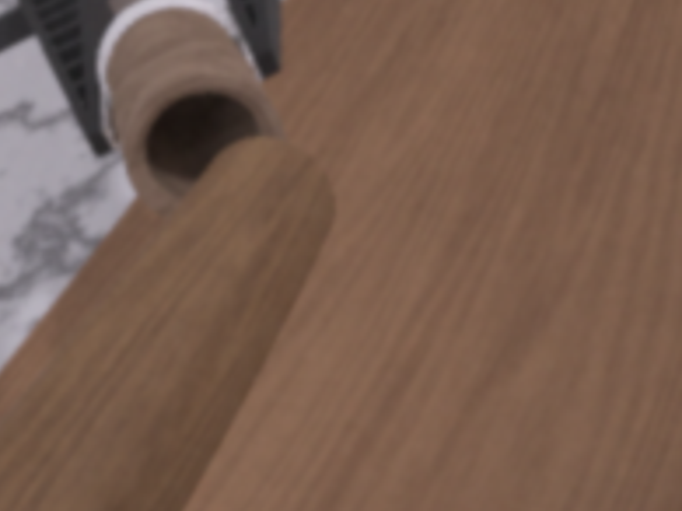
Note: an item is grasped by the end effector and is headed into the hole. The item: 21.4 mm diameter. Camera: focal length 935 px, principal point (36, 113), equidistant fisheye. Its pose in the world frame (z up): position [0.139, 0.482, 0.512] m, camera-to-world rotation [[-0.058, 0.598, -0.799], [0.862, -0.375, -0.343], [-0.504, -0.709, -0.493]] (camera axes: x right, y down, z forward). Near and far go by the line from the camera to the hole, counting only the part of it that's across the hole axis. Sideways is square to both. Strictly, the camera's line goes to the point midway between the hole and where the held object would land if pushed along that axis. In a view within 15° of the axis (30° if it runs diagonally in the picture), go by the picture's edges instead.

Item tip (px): (269, 200)
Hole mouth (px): (205, 152)
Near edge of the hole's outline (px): (183, 101)
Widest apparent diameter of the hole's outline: 121 px
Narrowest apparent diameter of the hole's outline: 107 px
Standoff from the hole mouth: 2.52 cm
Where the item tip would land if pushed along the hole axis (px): (237, 133)
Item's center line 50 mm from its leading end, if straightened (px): (365, 412)

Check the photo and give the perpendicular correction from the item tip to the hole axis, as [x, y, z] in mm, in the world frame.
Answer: [1.2, -6.6, -0.4]

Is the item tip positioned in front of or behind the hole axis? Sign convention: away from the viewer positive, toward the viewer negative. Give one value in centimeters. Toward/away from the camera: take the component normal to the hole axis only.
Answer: -0.10

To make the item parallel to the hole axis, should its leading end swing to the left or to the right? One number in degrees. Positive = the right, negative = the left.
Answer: -27

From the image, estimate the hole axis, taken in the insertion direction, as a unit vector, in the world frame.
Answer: [-0.97, -0.17, -0.17]

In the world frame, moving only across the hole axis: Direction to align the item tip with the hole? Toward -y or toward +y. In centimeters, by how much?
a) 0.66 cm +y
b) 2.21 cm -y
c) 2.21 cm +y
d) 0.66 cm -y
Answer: d
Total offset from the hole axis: 0.67 cm
